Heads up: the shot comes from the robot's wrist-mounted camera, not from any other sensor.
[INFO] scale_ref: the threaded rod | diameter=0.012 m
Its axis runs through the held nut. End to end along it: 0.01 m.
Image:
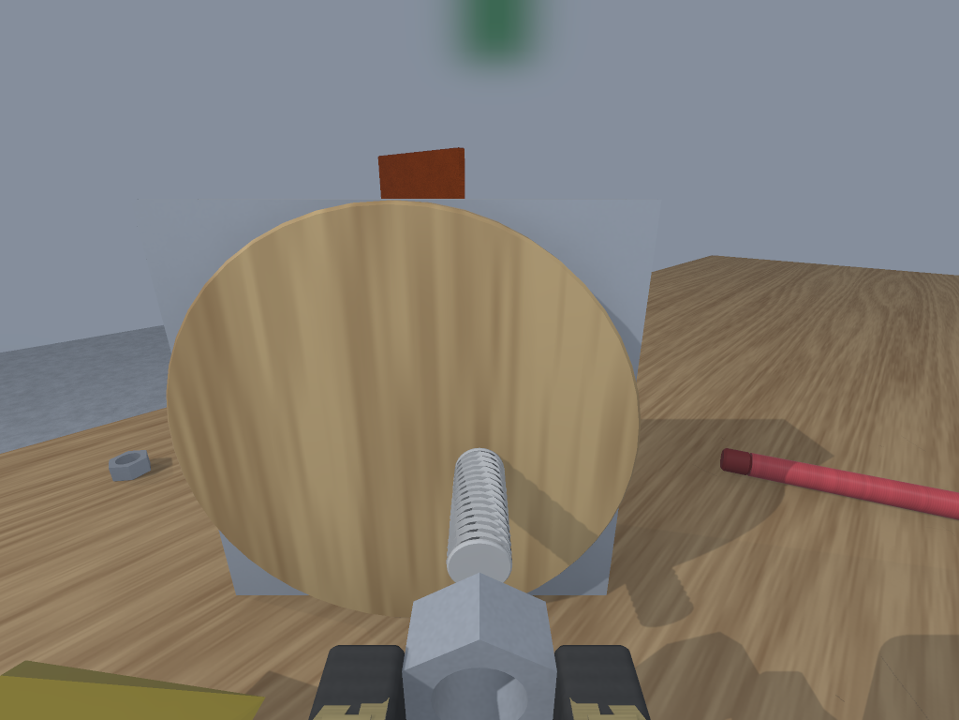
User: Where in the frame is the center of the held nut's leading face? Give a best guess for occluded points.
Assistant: (479, 627)
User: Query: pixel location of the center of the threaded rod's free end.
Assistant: (479, 567)
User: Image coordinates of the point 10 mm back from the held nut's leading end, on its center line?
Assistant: (479, 699)
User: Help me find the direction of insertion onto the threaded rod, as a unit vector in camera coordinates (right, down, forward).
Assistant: [0.00, -0.35, 0.94]
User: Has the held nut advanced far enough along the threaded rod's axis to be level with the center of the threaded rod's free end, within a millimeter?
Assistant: No
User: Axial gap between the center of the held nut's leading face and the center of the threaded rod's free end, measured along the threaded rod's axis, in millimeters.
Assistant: 11.3 mm
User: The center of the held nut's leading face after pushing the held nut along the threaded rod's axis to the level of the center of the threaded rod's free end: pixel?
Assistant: (479, 566)
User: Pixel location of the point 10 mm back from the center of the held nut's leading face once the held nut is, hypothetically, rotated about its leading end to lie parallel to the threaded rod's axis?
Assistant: (479, 699)
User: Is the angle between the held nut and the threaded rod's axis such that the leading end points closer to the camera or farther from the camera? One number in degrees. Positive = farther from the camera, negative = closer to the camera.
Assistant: 0
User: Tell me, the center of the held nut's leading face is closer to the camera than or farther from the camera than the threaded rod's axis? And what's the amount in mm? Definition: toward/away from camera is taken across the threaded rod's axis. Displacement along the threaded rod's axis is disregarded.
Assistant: Closer, 0.2 mm
